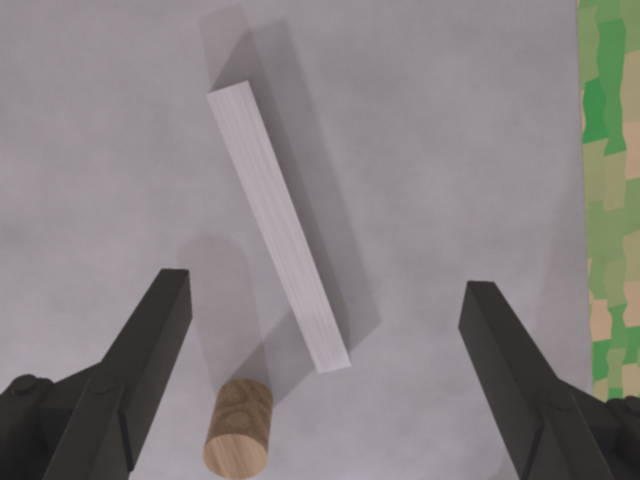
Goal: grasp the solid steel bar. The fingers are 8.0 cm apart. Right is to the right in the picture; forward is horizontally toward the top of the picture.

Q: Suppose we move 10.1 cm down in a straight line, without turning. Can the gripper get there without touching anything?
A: Yes.
